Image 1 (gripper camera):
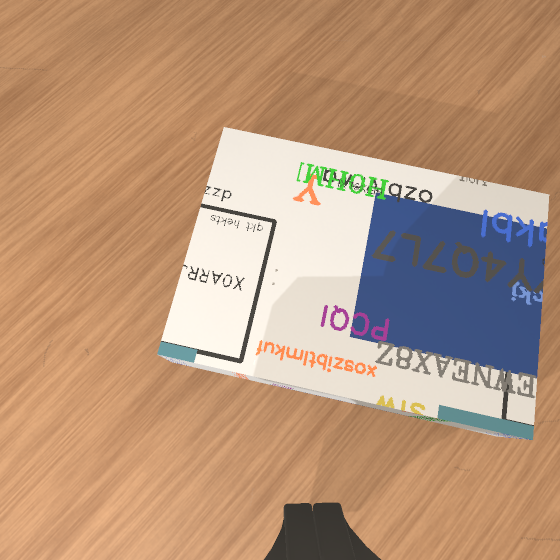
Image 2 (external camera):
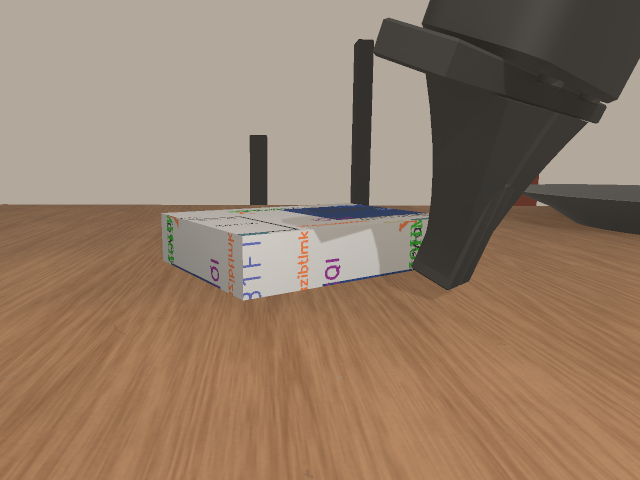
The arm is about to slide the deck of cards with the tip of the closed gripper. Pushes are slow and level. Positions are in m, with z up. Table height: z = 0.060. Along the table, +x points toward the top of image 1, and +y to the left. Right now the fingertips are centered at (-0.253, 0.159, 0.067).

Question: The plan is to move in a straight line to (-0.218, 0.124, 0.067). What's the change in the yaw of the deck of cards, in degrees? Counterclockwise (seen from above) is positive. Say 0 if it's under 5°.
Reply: 19
